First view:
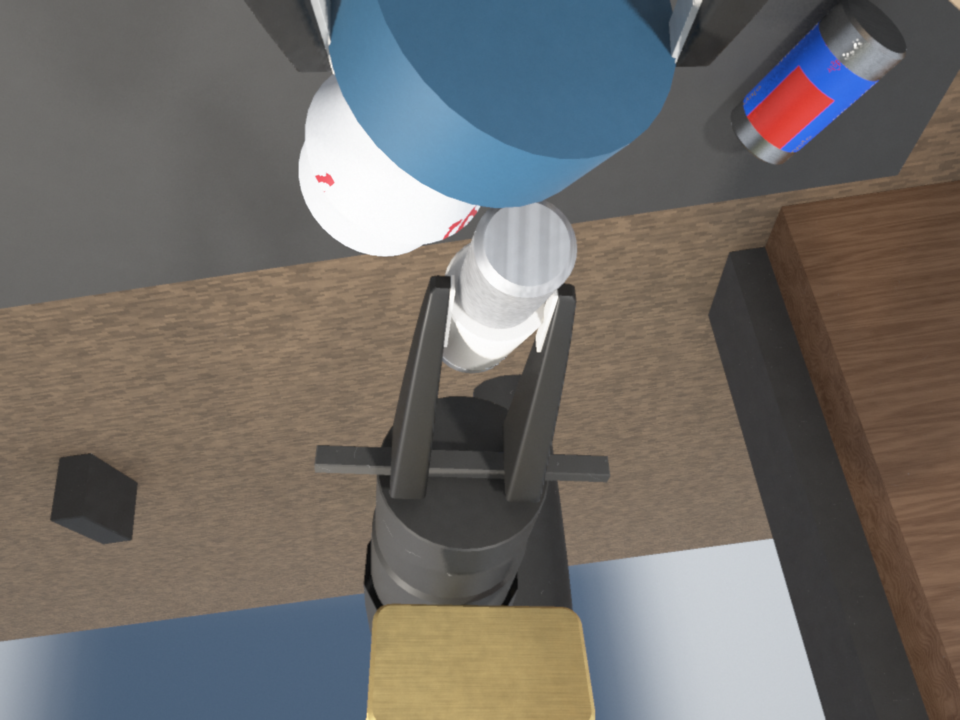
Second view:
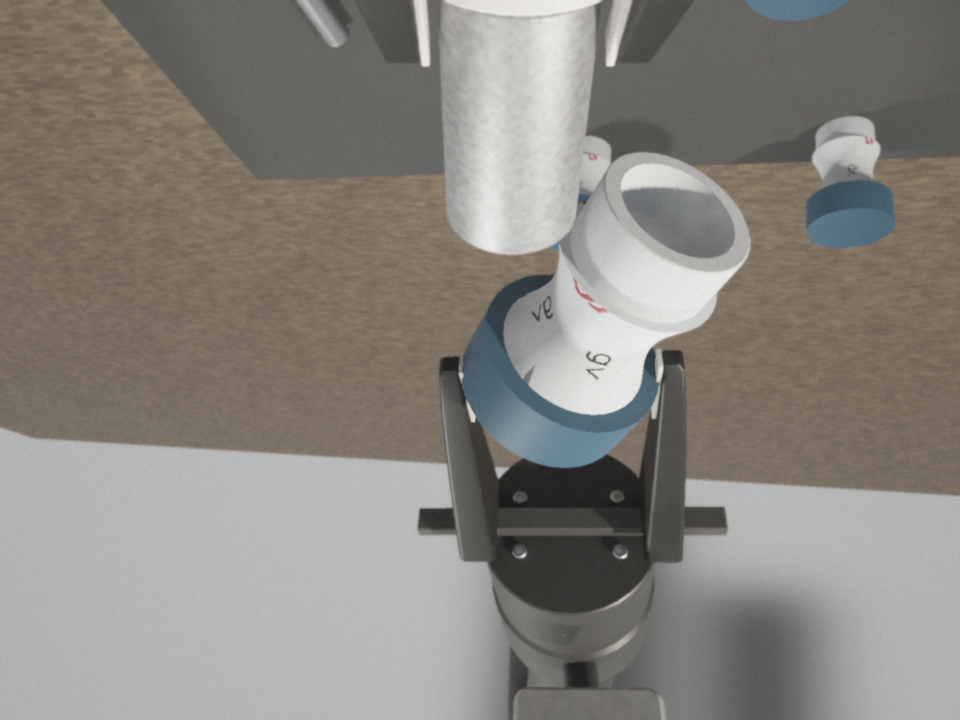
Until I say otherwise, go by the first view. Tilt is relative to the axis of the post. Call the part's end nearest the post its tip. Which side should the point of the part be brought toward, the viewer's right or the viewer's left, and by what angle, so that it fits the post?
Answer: The viewer's right, 18°
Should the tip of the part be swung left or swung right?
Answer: It should be swung right.
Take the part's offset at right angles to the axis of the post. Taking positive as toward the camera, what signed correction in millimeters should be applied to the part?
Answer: +2.5 mm
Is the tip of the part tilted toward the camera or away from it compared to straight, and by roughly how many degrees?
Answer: Toward the camera, 8°
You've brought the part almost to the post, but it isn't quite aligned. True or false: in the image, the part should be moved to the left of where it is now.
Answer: False
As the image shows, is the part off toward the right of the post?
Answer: No
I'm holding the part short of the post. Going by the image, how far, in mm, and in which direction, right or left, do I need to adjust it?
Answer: 33.6 mm, right
